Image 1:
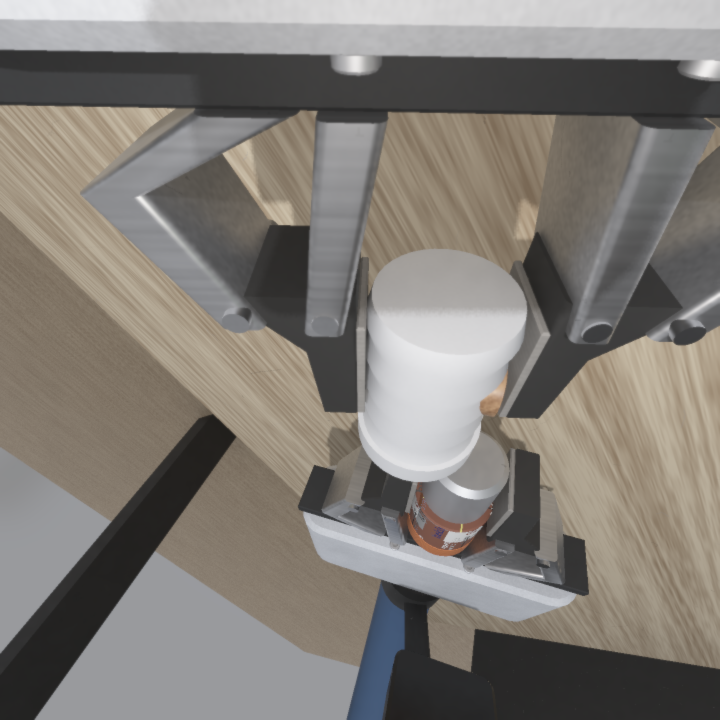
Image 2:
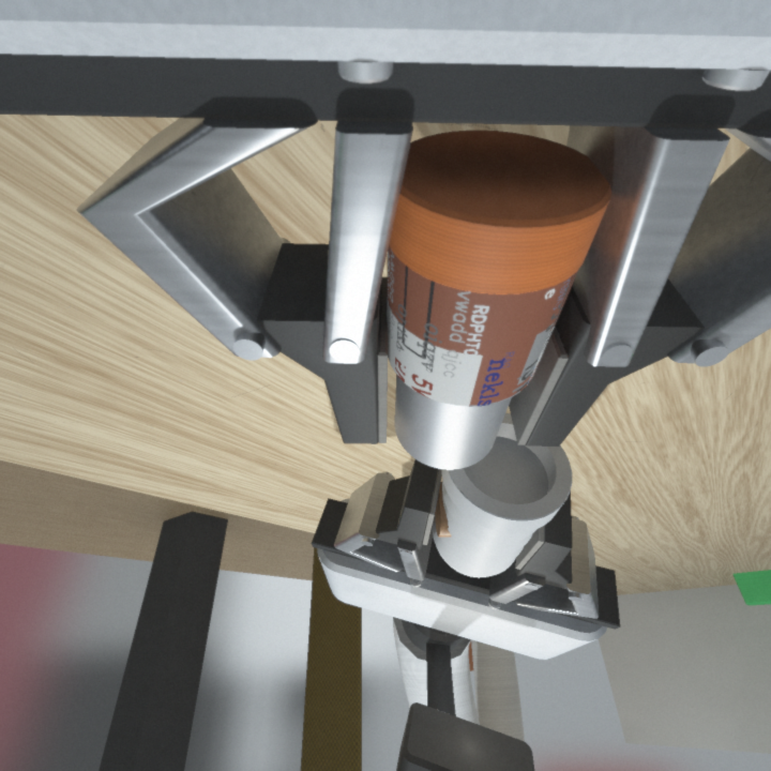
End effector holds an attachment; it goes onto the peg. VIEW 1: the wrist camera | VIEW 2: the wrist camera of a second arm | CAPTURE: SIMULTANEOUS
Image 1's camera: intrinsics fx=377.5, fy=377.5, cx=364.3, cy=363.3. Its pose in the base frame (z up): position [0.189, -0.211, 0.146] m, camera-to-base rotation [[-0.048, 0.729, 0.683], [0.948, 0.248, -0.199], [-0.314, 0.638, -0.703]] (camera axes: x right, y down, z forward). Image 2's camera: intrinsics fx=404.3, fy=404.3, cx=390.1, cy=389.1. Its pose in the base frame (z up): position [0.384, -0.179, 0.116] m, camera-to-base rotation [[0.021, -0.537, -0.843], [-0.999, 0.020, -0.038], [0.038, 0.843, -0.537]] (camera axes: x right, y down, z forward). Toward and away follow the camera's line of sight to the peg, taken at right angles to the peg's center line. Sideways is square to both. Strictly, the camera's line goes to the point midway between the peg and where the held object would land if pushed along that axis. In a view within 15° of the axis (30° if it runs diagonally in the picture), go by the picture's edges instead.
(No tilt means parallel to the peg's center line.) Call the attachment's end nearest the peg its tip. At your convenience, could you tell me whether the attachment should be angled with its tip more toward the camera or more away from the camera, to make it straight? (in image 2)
Toward
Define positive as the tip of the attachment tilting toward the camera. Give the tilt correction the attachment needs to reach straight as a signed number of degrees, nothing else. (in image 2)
2
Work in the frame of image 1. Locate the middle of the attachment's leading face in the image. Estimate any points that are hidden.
[415, 425]
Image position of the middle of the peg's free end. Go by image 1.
[470, 457]
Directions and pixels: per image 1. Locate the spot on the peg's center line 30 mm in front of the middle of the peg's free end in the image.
[496, 406]
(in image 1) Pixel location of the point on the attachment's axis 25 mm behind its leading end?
[427, 377]
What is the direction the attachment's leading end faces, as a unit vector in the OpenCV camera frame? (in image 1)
[-0.01, 0.61, 0.79]
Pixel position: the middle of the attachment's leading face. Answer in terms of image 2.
[508, 460]
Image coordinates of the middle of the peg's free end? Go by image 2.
[444, 429]
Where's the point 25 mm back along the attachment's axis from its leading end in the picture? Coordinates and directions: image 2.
[488, 502]
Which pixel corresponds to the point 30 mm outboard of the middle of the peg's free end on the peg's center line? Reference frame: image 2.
[432, 484]
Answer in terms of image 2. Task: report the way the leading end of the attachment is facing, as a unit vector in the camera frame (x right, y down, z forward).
[0.03, -0.67, -0.74]
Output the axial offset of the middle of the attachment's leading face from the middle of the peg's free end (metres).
0.0130 m
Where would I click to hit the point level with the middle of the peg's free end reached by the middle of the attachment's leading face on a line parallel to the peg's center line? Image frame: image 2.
[520, 434]
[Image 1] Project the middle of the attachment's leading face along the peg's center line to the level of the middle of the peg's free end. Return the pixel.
[411, 446]
